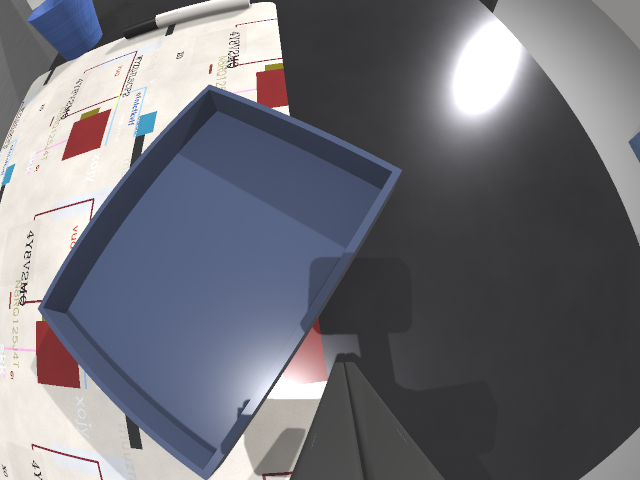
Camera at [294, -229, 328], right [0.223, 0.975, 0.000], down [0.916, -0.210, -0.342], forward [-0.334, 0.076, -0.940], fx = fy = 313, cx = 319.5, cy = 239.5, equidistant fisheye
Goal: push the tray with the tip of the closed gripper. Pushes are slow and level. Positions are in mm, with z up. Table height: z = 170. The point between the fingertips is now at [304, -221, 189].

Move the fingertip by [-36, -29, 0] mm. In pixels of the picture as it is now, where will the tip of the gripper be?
[262, 302]

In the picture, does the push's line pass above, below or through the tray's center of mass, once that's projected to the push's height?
Through it

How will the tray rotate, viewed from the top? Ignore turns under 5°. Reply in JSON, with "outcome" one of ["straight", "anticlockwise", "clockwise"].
{"outcome": "straight"}
